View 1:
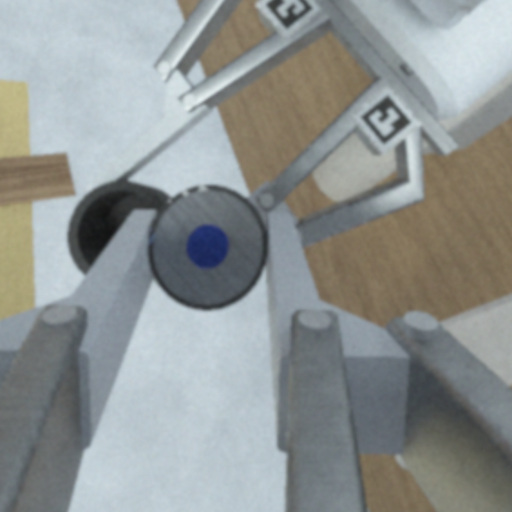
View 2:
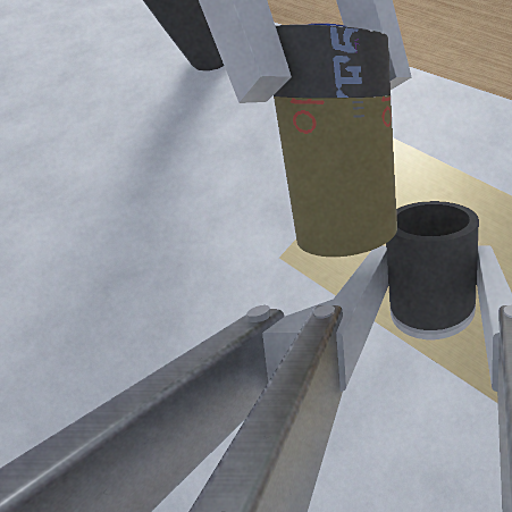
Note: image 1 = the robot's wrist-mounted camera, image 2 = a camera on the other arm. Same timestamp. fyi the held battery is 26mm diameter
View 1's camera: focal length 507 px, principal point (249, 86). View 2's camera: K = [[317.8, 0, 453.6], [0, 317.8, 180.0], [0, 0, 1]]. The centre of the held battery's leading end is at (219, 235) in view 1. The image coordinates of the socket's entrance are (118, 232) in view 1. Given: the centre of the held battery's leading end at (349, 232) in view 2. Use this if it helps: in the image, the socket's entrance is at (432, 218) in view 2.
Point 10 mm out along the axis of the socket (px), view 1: (110, 233)
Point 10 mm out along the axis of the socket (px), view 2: (432, 192)
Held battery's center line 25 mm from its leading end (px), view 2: (340, 142)
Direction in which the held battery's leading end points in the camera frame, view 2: [-0.01, 0.95, 0.31]
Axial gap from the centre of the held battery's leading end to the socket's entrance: 7.4 mm
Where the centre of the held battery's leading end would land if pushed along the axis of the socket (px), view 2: (351, 256)
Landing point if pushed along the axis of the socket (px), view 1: (220, 234)
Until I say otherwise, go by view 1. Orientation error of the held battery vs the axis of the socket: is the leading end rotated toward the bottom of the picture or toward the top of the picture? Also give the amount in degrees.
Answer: 0 degrees
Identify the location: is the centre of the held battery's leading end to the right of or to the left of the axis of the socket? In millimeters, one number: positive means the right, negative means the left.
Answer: 33.0
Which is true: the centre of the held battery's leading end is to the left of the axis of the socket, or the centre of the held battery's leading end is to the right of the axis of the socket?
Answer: Right
